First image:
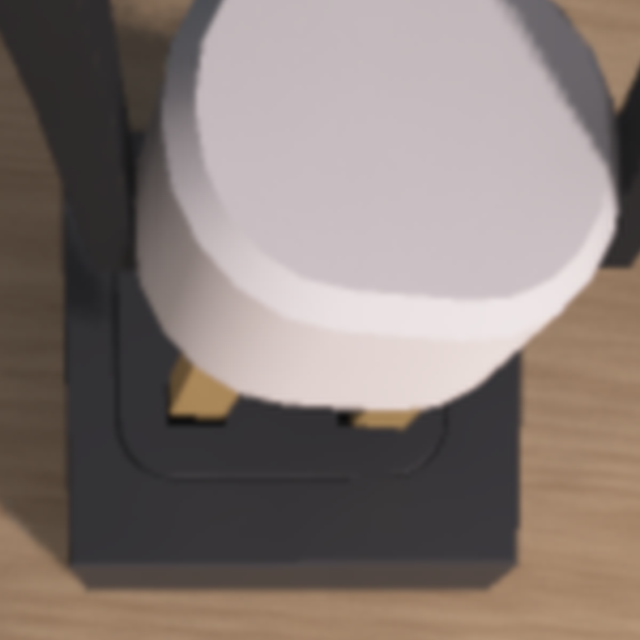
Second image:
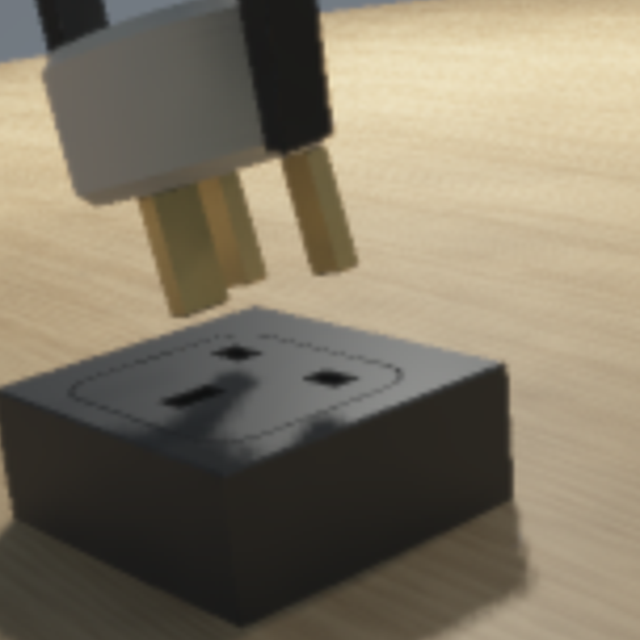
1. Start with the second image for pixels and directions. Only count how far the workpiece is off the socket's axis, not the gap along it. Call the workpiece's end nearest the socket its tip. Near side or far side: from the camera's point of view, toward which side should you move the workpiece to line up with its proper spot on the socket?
Near side
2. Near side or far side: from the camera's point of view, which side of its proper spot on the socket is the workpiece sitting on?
Far side
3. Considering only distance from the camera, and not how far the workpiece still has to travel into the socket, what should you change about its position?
Move it closer to the camera
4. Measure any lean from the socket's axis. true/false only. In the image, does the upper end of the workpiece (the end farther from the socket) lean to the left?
true
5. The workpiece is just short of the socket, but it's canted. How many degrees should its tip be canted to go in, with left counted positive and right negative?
+10°
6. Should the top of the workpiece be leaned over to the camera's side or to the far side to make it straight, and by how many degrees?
To the camera's side, 9 degrees.
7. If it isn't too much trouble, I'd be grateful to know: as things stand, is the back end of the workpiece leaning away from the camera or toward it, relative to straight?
Away
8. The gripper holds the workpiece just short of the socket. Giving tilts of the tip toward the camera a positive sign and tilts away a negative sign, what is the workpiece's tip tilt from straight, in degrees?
+9°
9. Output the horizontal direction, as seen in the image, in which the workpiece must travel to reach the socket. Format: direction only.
left
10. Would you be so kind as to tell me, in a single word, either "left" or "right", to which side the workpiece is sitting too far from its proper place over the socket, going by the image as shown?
right
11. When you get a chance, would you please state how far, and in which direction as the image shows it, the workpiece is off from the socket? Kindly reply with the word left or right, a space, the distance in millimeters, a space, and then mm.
right 2.6 mm
